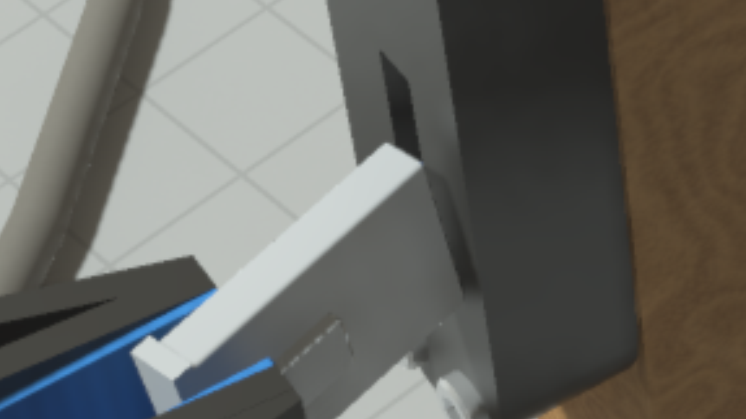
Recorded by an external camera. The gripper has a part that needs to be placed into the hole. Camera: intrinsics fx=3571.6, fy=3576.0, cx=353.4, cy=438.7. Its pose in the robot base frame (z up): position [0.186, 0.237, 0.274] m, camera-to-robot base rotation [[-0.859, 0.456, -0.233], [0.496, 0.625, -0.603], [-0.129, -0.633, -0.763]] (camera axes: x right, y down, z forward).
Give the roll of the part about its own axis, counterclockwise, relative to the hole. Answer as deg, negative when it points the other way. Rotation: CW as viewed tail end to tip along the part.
+3
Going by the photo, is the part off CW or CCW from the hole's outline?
It's off 3° CCW.
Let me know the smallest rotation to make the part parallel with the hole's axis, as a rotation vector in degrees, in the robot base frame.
[0, -4, -14]
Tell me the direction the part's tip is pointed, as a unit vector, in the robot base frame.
[-0.97, -0.24, 0.07]
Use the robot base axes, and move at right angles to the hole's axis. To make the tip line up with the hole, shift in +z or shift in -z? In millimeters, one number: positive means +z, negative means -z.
+5
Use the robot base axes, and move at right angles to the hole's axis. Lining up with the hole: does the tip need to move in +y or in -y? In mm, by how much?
-y, 4 mm
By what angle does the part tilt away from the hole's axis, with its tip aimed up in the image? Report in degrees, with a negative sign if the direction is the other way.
+13
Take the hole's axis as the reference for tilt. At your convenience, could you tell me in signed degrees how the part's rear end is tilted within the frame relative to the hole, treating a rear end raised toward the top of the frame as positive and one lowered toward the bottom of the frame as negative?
-13°
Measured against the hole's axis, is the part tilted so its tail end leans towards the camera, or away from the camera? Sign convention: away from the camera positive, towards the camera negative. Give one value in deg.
-6
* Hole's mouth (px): (406, 140)
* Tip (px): (427, 221)
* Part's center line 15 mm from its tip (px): (297, 338)
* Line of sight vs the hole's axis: 74°
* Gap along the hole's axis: 1 mm
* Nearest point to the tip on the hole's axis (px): (393, 147)
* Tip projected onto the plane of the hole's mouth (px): (441, 215)
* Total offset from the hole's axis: 7 mm
